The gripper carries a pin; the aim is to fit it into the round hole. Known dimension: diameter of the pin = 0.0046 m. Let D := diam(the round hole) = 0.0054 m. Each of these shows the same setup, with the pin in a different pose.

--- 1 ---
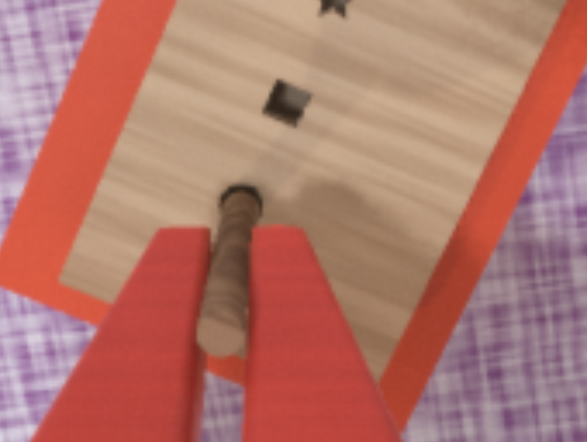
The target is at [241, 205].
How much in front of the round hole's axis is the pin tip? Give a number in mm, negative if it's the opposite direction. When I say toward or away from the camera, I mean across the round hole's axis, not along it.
0.0

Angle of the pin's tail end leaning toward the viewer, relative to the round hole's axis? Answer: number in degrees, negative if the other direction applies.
0.0

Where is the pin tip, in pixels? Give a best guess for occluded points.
[240, 209]

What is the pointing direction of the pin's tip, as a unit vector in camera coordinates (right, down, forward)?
[0.01, -0.18, 0.98]

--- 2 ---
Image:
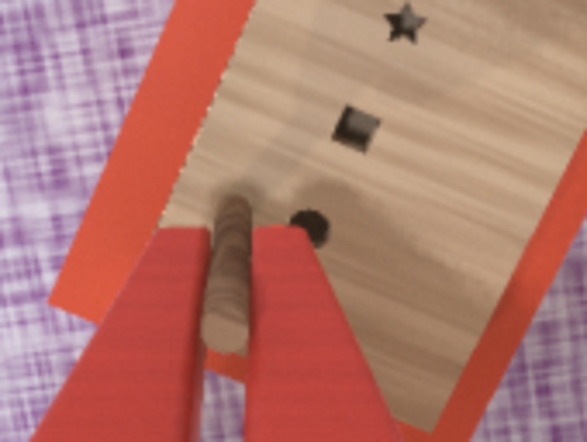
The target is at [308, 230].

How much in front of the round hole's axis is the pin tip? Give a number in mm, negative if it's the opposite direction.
1.9

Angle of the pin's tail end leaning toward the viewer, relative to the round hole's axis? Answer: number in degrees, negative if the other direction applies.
1.7

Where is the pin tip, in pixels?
[233, 212]

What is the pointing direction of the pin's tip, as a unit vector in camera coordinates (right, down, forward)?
[-0.03, -0.16, 0.99]

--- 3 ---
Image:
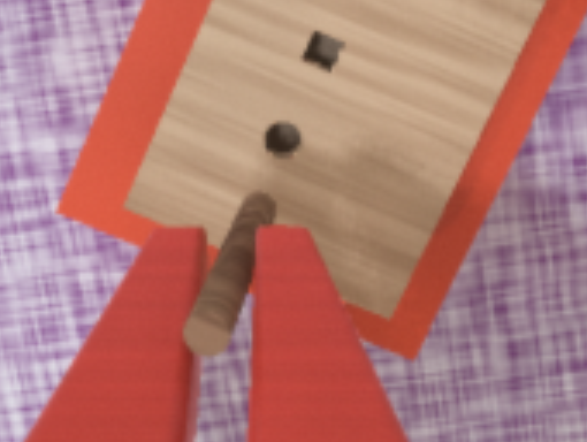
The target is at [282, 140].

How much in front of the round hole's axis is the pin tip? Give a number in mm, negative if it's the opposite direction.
-2.1

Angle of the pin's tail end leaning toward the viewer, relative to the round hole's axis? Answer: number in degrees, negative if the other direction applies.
-0.7

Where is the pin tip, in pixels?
[258, 209]

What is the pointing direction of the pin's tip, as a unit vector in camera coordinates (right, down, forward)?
[0.11, -0.19, 0.98]

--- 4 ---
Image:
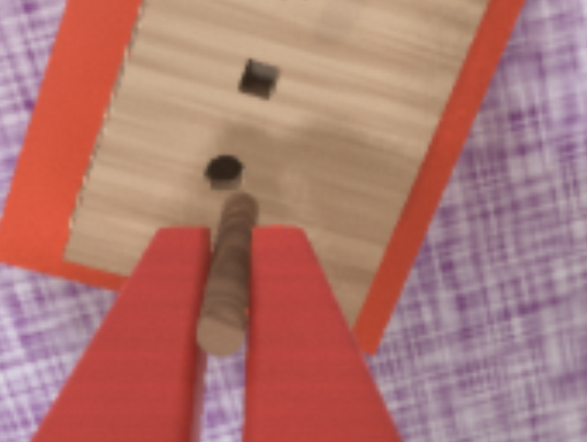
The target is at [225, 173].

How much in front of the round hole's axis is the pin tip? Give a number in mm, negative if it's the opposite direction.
2.0

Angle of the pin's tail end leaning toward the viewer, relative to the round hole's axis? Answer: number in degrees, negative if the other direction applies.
8.1

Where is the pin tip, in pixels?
[240, 209]

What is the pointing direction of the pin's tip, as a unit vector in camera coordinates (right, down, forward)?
[0.01, -0.18, 0.98]

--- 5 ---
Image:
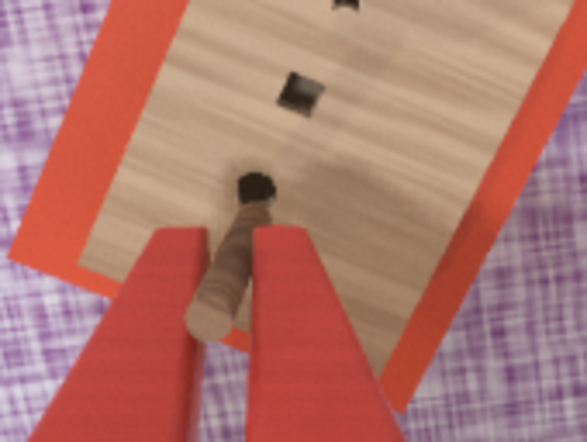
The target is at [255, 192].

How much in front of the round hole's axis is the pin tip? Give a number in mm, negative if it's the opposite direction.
-1.4

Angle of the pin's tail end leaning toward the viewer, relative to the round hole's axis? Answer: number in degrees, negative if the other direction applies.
8.5

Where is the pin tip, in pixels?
[253, 219]

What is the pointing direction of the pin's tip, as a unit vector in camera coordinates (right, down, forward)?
[0.09, -0.10, 0.99]
